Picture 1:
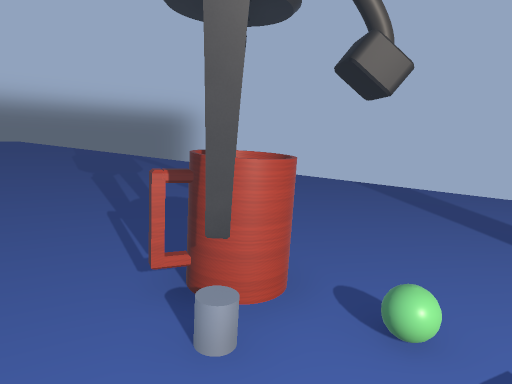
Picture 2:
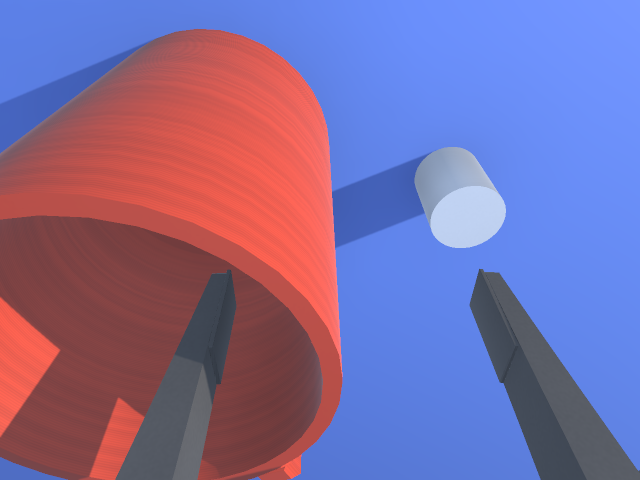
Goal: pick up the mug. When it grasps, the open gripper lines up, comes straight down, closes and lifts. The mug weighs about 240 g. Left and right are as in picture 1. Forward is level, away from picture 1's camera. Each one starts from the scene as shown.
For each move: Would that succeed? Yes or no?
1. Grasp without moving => Yes
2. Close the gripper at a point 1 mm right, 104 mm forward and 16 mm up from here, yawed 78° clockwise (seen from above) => No
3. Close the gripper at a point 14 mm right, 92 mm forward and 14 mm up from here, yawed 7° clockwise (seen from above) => Yes
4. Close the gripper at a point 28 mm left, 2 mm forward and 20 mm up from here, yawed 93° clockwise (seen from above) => No
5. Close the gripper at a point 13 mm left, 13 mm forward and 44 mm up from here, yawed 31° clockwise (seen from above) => No
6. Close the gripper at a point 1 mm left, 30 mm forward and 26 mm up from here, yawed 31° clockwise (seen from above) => Yes
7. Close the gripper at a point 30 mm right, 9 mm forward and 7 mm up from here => Yes
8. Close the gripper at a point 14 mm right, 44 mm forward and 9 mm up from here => No
